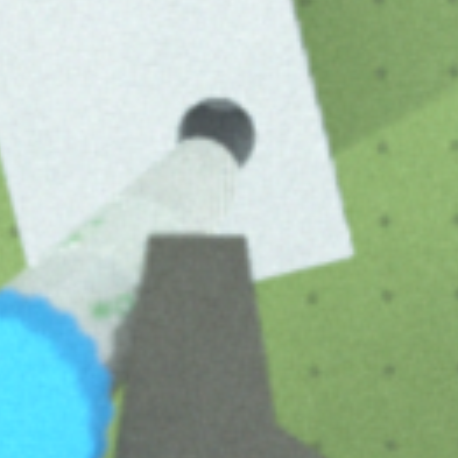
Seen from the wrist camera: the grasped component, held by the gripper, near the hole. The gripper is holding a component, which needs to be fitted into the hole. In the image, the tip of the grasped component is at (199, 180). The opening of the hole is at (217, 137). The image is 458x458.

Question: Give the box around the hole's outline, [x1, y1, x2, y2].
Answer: [177, 98, 256, 176]

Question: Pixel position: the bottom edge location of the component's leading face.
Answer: (199, 218)

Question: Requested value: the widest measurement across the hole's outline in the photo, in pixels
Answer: 79 px

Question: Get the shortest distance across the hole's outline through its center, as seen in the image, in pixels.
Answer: 78 px

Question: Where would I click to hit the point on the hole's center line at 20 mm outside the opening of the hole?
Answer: (212, 175)

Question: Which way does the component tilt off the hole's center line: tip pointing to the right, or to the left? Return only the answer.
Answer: right

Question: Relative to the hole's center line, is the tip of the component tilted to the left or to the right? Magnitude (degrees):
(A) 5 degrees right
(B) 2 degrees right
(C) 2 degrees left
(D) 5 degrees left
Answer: A

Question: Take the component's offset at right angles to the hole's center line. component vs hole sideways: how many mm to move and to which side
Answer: 1.3 mm, right

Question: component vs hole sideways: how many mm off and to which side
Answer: 1.3 mm, left

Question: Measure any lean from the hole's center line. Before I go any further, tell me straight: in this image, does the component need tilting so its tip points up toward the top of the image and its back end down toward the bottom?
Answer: Yes

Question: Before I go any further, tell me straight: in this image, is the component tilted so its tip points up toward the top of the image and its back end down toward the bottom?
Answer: No
